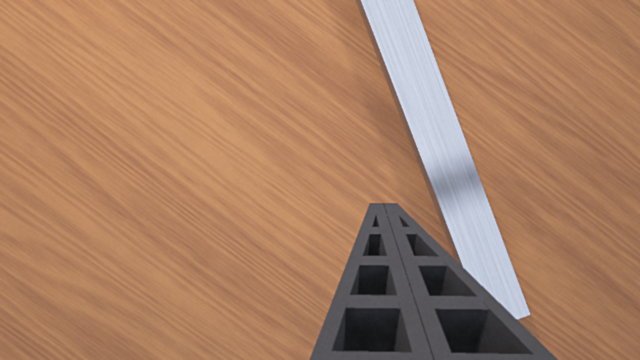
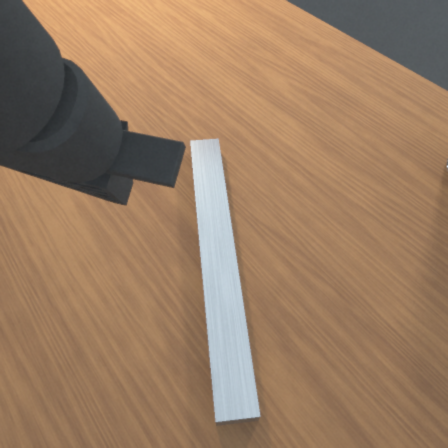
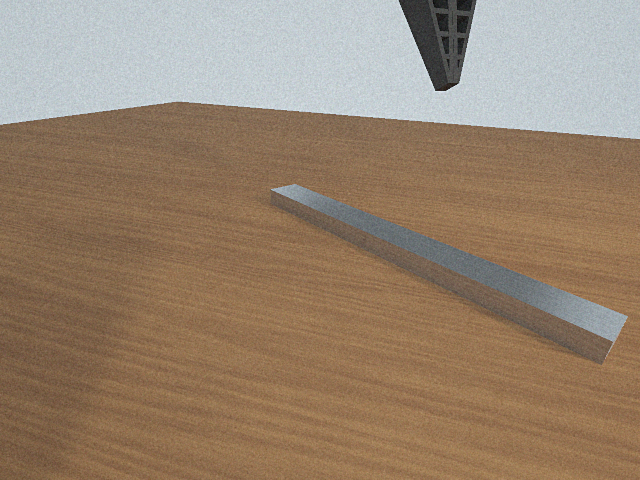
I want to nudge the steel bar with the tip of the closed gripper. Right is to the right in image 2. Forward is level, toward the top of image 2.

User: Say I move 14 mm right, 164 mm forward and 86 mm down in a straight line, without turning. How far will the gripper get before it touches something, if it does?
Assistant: All the way
